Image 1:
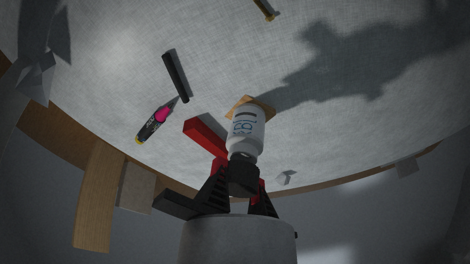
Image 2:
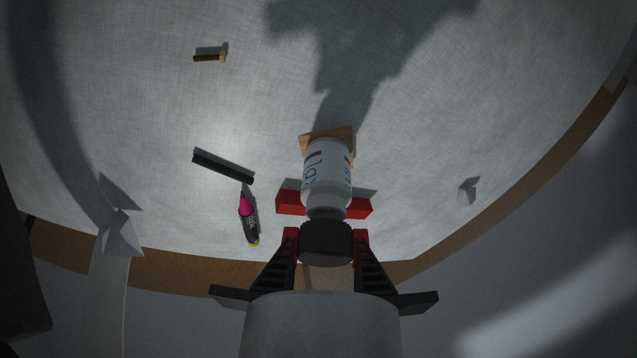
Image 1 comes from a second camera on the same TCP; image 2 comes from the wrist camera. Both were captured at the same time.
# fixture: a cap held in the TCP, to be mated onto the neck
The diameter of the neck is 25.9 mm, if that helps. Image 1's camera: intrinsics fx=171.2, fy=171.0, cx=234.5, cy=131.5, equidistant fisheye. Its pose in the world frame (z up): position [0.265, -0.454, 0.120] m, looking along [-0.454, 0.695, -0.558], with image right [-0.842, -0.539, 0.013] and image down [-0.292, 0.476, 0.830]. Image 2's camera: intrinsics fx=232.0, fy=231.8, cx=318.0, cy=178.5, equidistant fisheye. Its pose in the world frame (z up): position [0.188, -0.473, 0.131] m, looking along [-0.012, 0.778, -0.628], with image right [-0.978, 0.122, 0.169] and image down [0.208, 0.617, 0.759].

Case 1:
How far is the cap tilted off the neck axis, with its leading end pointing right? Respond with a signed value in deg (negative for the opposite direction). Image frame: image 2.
0.6
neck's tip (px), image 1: (242, 160)
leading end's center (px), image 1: (240, 169)
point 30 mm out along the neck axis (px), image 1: (236, 192)
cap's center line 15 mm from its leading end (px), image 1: (237, 186)
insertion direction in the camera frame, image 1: [0.17, -0.75, 0.64]
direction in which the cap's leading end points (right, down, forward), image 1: [0.18, -0.74, 0.64]
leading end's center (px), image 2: (325, 230)
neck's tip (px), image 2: (325, 216)
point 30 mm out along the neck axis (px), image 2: (324, 262)
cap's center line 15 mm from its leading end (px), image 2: (324, 252)
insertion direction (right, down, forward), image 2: [0.04, -0.79, 0.62]
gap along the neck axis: 9.2 mm
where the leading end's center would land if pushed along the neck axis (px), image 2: (326, 216)
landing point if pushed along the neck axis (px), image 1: (242, 160)
